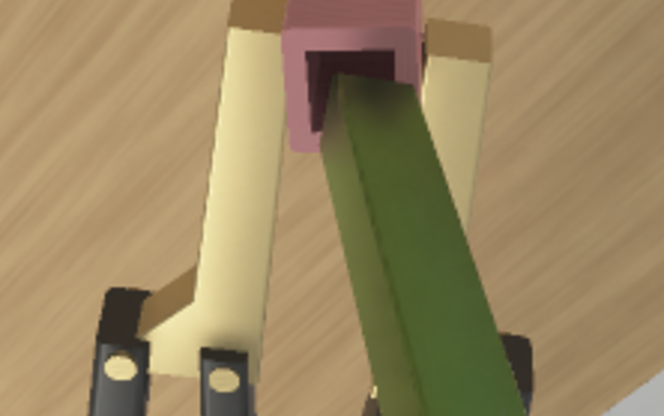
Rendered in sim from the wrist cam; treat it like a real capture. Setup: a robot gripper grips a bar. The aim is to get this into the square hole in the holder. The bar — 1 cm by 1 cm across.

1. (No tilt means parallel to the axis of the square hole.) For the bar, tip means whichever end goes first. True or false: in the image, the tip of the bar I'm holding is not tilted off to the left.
False

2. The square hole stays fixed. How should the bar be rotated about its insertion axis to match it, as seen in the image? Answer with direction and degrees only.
counterclockwise 14 degrees

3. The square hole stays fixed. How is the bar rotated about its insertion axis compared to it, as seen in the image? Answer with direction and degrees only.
clockwise 14 degrees

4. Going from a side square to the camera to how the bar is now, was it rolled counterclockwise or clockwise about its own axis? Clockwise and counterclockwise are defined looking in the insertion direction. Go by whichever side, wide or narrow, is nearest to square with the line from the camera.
clockwise

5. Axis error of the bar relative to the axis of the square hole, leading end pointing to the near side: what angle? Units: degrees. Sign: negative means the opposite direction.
-1

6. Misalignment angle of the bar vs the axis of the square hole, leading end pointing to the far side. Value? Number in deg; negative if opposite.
1

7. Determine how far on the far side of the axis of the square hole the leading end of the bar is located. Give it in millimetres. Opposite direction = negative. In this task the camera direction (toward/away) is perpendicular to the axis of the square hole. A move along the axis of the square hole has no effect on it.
2.6
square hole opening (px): [351, 91]
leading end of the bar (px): [366, 117]
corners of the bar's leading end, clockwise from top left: [333, 72], [416, 84], [399, 160], [318, 149]
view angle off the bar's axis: 26 degrees
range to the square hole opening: 21.8 cm
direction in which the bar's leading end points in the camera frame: [-0.17, -0.60, 0.78]
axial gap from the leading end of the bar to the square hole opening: 1.1 mm
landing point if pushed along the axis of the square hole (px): [367, 113]
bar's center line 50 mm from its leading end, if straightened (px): [350, 347]
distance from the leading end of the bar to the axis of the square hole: 3.3 mm
